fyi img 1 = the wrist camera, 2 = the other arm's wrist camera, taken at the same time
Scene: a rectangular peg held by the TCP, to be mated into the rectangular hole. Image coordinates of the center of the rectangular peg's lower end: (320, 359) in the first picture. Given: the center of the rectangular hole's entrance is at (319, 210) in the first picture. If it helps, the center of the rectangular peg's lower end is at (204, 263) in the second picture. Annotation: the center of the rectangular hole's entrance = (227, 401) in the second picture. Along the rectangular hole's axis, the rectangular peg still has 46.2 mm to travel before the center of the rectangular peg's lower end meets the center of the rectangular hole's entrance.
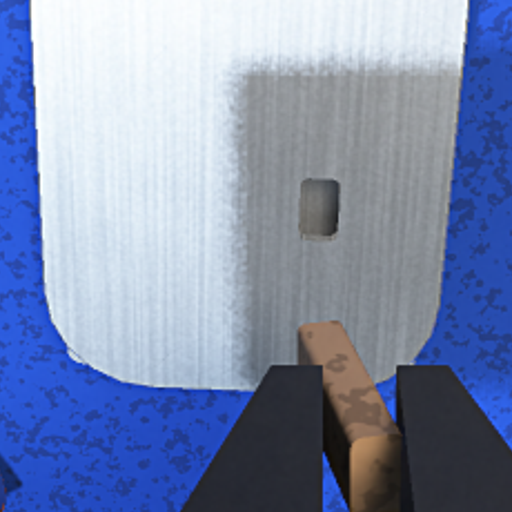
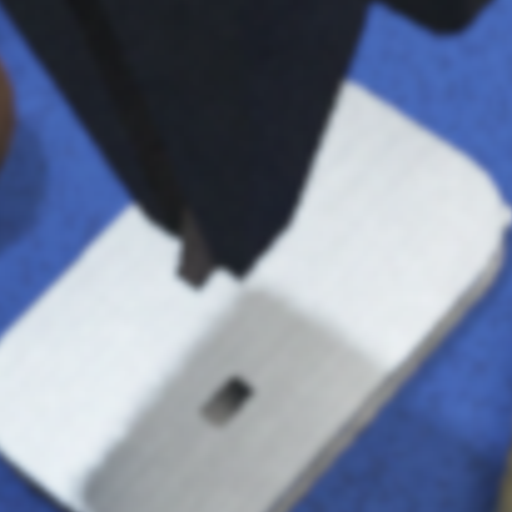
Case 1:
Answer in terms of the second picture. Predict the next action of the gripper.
Tilt the rectangular peg's back end 10 deg left and 9 deg to the far side, pivoting on its tip. Twist it 3 deg clockwise, as seen from its back end. Shift the rectangular peg 1.9 mm left and 1.3 mm to the near side. Then slide it straight in.
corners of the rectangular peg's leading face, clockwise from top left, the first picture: (296, 324), (342, 319), (342, 393), (297, 398)
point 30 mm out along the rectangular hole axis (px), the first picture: (319, 308)
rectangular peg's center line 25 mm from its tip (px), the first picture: (376, 475)
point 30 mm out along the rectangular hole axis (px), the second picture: (206, 321)
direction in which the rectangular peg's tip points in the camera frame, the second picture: [-0.18, 0.35, 0.92]
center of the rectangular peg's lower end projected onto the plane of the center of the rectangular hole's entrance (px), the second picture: (235, 393)
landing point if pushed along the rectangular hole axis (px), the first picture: (320, 196)
